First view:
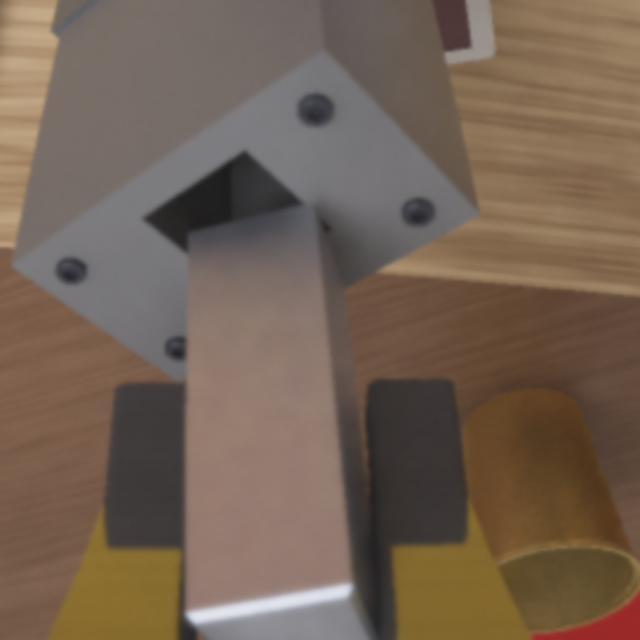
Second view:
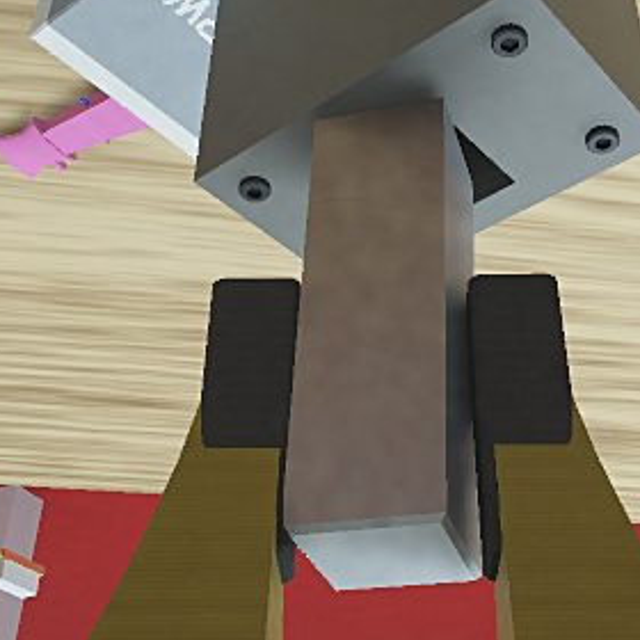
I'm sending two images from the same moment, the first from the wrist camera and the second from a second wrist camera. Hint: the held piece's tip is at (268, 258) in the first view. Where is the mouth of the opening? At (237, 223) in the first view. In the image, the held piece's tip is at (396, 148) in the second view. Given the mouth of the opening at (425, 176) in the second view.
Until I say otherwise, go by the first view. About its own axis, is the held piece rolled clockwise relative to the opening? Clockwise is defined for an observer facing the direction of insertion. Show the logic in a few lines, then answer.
Across its tip, its midline runs from (214, 271) to (324, 245)
Matched to the opening, that would run from (225, 285) to (313, 230)
So it's rolled about 23° clockwise
Answer: Yes
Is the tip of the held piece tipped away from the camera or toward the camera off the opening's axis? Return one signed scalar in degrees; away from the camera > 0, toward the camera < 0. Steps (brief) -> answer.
If it were straight, the held piece would be seen about 45° from end-on
It's seen about 44° from end-on
Its back end leans 45 - 44 = 1° toward the camera, so its tip points away from the camera
Answer: 1
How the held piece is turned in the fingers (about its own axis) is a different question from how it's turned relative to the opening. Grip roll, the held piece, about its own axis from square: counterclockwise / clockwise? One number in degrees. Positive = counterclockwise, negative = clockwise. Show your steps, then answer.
Across its tip, its midline runs from (214, 271) to (324, 245)
Square in the fingers, that would run from (211, 260) to (326, 255)
So it's rolled about 15° counterclockwise
Answer: 15
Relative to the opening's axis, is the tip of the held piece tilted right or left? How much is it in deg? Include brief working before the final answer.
Tip at (268, 258)
30 mm back along its center line: (280, 455)
If it were straight, that would be at (272, 460)
The difference has a component of 7.4 px right
At about 9.46 px/mm, that's 7.4 / 9.46 = 0.8 mm
Its back end leans asin(0.8 / 30) = 2° that way, so its tip points left
Answer: Left, 2°
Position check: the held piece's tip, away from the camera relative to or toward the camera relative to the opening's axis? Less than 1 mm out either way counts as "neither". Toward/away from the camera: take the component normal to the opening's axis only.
Away
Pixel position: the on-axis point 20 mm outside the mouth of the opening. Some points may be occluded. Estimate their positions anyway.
(236, 351)
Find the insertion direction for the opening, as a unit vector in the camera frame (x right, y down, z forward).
[-0.01, -0.78, 0.62]
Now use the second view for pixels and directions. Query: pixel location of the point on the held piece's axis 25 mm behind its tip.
(391, 320)
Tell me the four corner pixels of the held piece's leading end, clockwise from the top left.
(322, 119), (439, 98), (465, 176), (357, 194)
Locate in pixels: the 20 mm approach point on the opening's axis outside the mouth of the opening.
(429, 306)
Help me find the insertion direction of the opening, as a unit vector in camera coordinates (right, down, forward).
[0.01, -0.80, 0.61]
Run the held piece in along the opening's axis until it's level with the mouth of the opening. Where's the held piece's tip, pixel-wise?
(396, 145)
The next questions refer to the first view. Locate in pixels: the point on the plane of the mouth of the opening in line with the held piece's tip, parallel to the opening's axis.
(268, 255)
